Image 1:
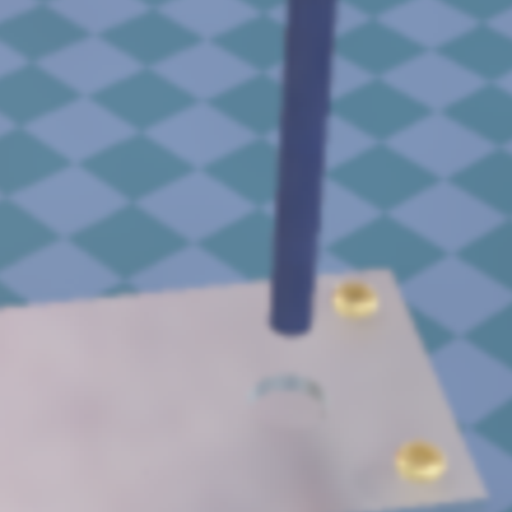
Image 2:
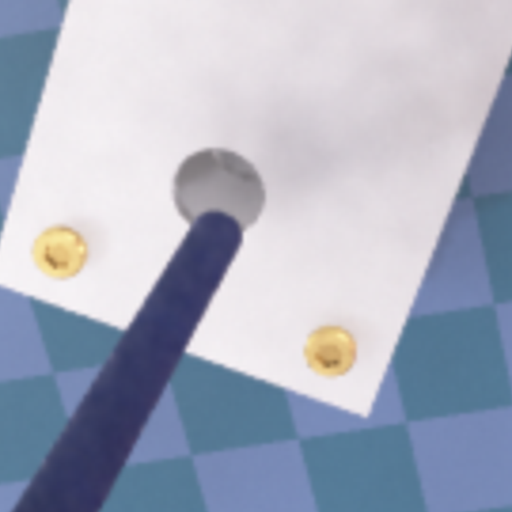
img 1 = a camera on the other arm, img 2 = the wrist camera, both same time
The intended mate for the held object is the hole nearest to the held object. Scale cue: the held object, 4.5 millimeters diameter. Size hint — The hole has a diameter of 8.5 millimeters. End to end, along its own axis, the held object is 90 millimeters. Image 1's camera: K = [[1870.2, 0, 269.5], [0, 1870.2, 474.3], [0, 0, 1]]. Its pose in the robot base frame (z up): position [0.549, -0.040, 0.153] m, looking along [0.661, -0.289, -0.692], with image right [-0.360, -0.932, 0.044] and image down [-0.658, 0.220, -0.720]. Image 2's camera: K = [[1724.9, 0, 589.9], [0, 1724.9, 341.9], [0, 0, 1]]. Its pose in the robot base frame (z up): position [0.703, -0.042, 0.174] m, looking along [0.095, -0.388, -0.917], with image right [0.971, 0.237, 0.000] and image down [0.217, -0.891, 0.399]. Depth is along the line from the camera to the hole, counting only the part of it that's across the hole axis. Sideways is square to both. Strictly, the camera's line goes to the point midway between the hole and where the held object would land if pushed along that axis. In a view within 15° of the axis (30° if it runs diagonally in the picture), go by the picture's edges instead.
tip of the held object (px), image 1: [290, 322]
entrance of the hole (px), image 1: [288, 401]
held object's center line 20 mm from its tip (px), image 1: [301, 157]
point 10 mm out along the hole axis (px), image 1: [293, 326]
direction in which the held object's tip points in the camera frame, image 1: [-0.05, 0.72, 0.69]
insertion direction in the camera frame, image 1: [-0.04, 0.72, 0.69]
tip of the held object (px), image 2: [216, 235]
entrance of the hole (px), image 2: [218, 193]
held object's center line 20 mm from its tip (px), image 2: [164, 325]
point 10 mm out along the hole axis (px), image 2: [195, 230]
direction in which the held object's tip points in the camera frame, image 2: [0.00, -0.40, 0.92]
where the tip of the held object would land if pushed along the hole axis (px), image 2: [236, 201]
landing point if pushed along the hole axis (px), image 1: [286, 390]
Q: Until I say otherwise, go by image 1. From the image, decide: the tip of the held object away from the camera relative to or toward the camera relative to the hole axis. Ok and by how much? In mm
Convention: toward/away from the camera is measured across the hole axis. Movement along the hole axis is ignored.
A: 2 mm away
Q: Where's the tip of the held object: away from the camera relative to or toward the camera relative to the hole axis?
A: away
